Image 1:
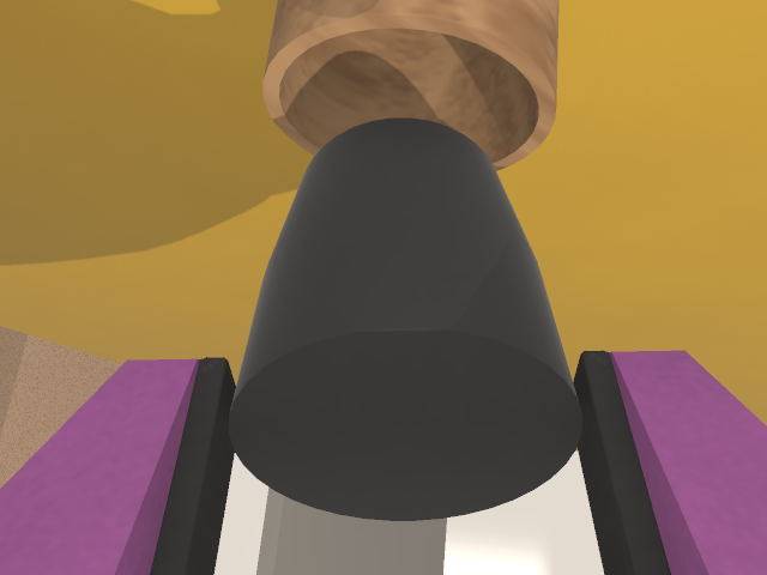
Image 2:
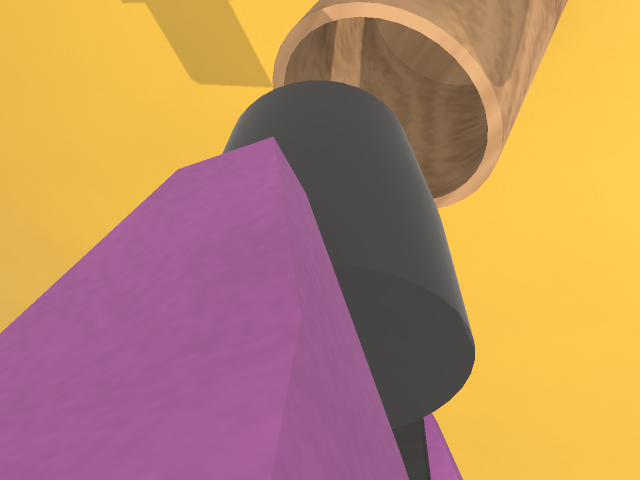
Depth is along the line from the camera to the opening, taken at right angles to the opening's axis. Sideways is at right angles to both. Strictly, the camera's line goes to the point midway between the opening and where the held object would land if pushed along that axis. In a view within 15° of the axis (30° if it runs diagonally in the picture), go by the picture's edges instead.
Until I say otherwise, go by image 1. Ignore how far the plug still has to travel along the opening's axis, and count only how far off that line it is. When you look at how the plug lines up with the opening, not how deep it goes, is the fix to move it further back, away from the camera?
No
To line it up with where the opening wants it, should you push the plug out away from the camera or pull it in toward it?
Pull in
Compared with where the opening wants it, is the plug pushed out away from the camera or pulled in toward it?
Pushed out
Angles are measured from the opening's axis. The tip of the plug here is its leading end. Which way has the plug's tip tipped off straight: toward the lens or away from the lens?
Away from the lens, by 25°.
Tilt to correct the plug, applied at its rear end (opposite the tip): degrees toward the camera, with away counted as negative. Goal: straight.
-25°
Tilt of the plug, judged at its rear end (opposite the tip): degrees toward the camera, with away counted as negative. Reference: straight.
25°
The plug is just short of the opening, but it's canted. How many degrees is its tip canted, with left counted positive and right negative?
+4°
